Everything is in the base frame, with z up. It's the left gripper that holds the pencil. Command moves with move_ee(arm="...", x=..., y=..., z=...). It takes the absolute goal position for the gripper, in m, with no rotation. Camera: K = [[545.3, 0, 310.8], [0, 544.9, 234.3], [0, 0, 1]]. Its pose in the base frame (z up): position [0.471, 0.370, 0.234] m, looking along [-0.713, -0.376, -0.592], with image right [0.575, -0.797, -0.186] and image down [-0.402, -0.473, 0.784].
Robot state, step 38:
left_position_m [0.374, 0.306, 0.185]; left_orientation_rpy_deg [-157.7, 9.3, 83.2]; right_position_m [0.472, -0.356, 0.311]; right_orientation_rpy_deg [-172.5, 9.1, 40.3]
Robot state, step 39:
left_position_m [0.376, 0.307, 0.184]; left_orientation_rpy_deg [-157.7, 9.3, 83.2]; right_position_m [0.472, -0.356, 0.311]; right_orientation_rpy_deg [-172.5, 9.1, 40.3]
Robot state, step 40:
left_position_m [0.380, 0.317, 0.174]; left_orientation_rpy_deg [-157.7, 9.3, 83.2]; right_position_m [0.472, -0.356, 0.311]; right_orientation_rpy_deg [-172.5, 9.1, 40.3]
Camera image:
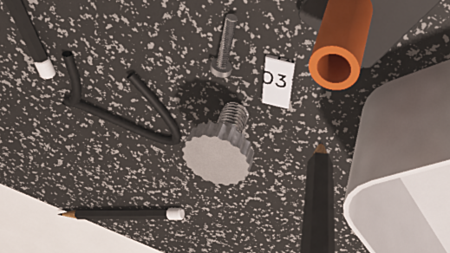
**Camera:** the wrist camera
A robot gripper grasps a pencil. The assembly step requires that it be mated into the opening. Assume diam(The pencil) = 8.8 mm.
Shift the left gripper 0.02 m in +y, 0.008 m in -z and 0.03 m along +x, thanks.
move_ee(arm="left", x=0.410, y=0.337, z=0.166)
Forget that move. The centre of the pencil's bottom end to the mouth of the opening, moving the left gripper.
move_ee(arm="left", x=0.380, y=0.320, z=0.132)
